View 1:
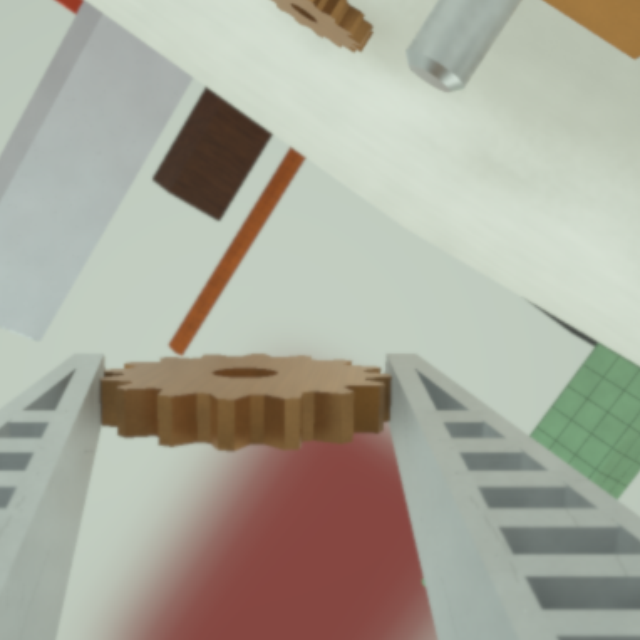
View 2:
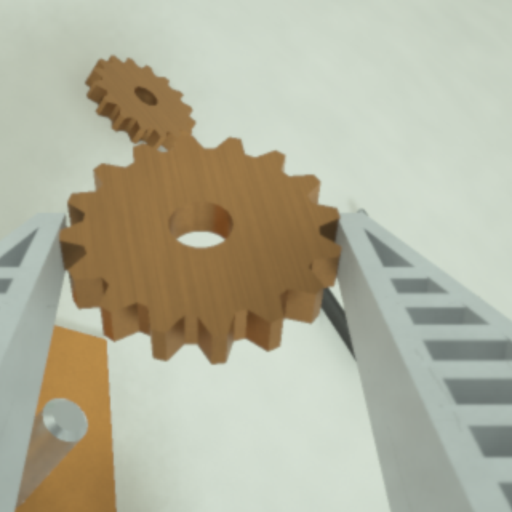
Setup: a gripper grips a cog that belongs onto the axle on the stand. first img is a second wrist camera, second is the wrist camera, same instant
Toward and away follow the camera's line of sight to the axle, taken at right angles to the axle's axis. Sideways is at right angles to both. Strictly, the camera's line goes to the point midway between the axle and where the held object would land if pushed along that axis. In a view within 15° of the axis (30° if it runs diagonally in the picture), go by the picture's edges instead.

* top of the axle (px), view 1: (429, 78)
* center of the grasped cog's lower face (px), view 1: (245, 372)
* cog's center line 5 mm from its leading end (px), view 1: (245, 403)
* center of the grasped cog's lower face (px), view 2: (200, 253)
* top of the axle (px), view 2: (68, 415)
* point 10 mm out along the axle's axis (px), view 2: (91, 389)
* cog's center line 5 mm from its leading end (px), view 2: (200, 232)
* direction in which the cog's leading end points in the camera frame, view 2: [0.00, 0.69, 0.73]
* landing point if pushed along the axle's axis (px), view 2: (65, 411)
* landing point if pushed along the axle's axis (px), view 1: (432, 82)
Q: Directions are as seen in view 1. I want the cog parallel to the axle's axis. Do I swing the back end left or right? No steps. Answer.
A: left
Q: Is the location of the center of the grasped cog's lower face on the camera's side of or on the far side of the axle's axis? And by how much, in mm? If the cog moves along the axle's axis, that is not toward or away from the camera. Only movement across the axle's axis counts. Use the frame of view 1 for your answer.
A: far side, 0.9 mm
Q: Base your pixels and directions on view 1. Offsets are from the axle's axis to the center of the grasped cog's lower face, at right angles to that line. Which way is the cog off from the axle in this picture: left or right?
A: right
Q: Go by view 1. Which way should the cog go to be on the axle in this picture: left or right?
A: left
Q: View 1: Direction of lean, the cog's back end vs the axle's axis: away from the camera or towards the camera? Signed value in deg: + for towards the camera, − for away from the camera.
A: 0
